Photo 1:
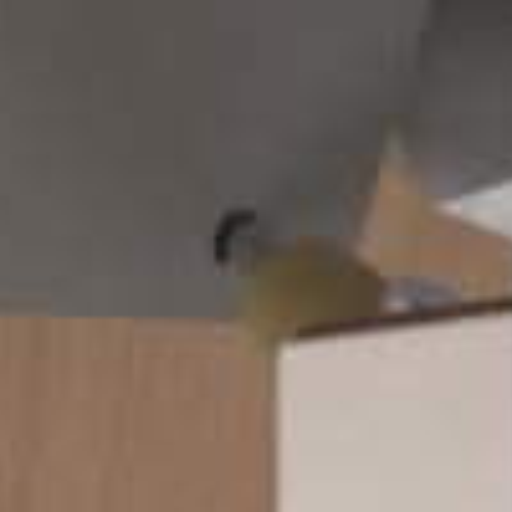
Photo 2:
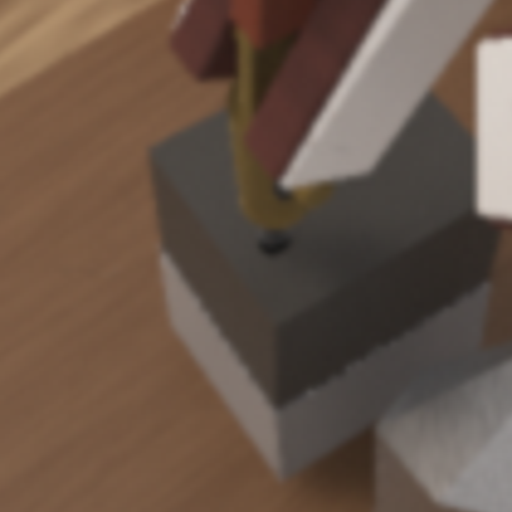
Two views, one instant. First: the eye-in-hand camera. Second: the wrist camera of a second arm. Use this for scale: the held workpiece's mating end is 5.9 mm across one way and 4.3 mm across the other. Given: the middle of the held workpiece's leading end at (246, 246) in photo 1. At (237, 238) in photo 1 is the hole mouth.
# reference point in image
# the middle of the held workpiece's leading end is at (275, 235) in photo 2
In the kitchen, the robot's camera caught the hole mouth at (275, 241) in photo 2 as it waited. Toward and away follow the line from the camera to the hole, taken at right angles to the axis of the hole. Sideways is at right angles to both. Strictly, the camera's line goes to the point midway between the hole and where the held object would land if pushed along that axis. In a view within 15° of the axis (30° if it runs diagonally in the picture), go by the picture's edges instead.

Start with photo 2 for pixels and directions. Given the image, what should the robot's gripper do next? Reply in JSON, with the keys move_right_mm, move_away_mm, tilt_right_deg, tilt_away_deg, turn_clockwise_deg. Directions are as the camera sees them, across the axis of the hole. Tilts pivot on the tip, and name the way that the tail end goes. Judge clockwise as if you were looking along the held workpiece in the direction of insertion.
{"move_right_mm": 0.0, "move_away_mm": 0.0, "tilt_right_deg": 0, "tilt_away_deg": 0, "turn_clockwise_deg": 0}

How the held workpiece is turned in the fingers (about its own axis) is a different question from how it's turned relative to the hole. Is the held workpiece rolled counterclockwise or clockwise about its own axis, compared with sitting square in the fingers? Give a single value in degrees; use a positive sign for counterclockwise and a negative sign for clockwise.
0
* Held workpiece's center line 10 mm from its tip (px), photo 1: (288, 286)
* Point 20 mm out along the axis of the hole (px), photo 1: (324, 319)
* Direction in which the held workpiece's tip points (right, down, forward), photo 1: [-0.33, -0.49, 0.80]
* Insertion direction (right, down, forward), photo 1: [-0.33, -0.49, 0.80]
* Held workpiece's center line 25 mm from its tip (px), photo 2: (275, 162)
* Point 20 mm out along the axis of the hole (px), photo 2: (275, 184)
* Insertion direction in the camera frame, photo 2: [0.01, 0.58, 0.82]
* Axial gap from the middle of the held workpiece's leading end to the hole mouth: 2 mm
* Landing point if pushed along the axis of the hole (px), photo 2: (275, 241)
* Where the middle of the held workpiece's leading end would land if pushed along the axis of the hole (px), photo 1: (237, 238)
